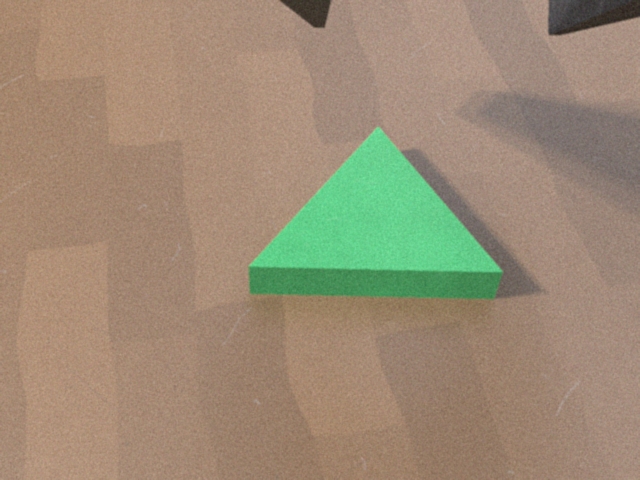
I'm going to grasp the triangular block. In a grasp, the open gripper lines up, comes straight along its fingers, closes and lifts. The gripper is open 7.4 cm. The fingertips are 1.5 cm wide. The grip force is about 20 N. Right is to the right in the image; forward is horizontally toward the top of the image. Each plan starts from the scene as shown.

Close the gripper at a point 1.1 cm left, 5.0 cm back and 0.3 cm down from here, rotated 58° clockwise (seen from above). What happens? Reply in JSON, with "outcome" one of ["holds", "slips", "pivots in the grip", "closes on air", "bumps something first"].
{"outcome": "closes on air"}

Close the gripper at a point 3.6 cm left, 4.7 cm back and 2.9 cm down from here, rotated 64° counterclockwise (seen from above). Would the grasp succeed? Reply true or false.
false

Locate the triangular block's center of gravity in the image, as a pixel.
(375, 230)

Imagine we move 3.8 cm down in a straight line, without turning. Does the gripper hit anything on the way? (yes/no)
no
